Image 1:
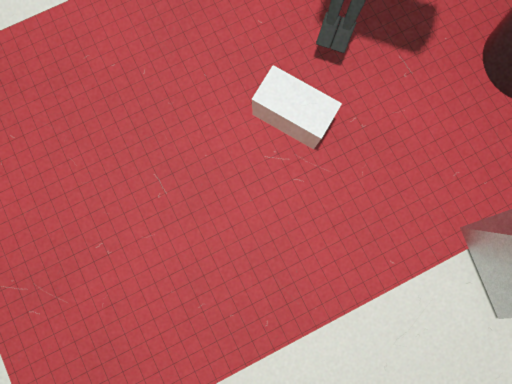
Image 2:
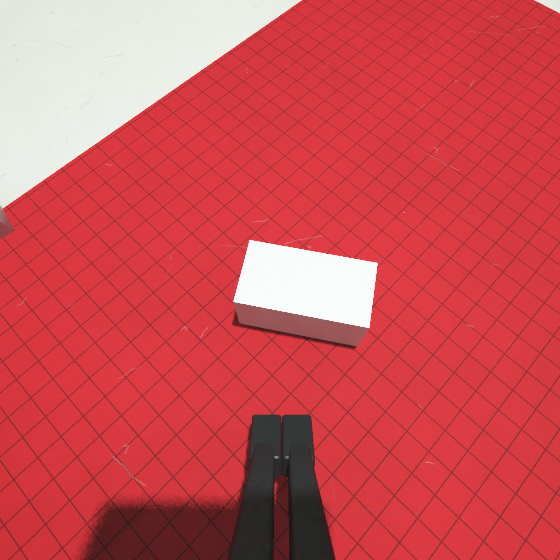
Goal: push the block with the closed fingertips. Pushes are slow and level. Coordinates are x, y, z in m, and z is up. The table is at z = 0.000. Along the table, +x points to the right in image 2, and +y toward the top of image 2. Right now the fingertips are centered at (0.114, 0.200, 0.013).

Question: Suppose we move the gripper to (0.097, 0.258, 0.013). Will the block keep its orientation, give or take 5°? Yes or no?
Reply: No

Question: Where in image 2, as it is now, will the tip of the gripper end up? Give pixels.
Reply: (238, 261)

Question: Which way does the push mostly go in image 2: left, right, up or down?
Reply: up
